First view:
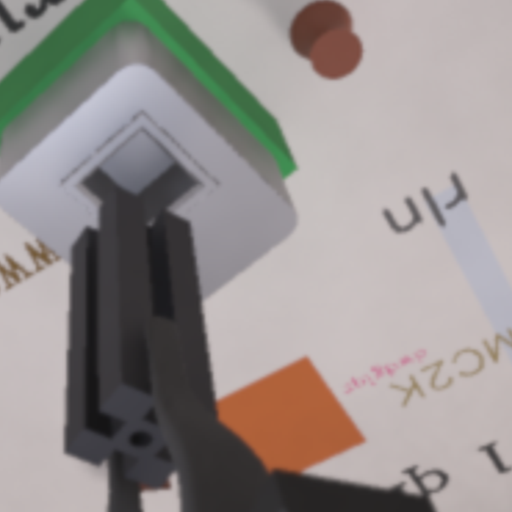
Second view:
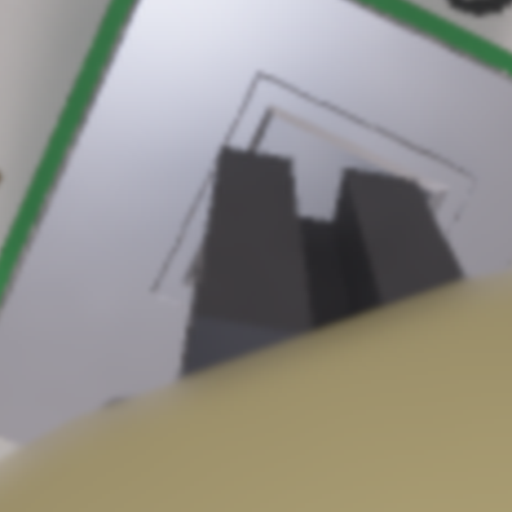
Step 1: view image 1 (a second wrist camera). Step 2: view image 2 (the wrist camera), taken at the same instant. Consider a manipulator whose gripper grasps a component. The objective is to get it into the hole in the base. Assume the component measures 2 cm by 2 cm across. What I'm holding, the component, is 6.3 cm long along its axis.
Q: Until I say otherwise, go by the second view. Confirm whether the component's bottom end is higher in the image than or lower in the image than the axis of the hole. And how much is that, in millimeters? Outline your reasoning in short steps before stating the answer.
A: Tip at x=297, y=257, hole at x=313, y=237
Gap along the axis ≈ 18.6 mm
Pushed straight in, it lands at x=283, y=219
Its miss has a component of 17.8 px toward the top of the picture
Scale that way ≈ 8.6 px/mm
Offset = 17.8 / 8.6 = 2.1 mm
So: higher, 2.1 mm
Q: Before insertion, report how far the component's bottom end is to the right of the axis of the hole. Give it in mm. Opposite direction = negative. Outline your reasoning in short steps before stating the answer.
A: Tip at x=297, y=257, hole at x=313, y=237
Gap along the axis ≈ 18.6 mm
Pushed straight in, it lands at x=283, y=219
Its miss has a component of 30.7 px to the left
Scale that way ≈ 8.73 px/mm
Offset = 30.7 / 8.73 = 3.5 mm
So: -3.5
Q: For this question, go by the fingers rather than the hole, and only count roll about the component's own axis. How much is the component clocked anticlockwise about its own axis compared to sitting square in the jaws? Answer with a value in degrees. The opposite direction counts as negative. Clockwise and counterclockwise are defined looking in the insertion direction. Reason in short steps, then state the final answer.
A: Across its tip, its midline runs from x=202, y=240 to x=393, y=274
Square in the fingers, that would run from x=201, y=264 to x=396, y=250
So it's rolled about 15° clockwise
So: -15
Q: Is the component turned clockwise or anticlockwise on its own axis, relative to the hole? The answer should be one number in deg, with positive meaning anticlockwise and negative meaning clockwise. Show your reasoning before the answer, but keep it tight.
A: Across its tip, its midline runs from x=202, y=240 to x=393, y=274
Matched to the hole, that would run from x=210, y=216 to x=384, y=299
So it's rolled about 16° anticlockwise
So: 16
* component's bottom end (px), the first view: x=130, y=234
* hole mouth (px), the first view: x=139, y=185
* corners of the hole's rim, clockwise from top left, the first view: x=80, y=185, x=141, y=132, x=198, y=186, x=137, y=236
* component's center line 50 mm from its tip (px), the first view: x=138, y=388
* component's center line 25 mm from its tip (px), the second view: x=304, y=325
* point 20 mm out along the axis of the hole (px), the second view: x=332, y=280
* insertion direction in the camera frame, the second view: [0.03, -0.36, 0.93]
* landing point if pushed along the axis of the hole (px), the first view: x=126, y=195
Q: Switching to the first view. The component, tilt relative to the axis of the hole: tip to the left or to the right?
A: right
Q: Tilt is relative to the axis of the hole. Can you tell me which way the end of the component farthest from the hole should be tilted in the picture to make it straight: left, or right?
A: Right
